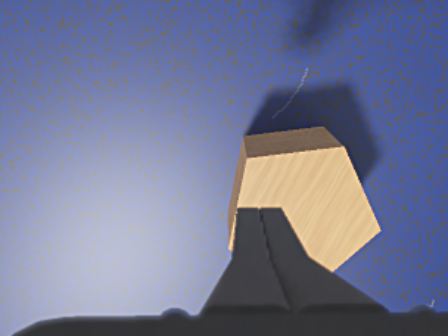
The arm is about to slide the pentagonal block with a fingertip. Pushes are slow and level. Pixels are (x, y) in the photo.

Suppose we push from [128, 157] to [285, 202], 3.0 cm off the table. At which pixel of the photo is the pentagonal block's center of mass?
[294, 198]

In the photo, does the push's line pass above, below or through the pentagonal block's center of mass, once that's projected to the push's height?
Through it

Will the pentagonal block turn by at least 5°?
No
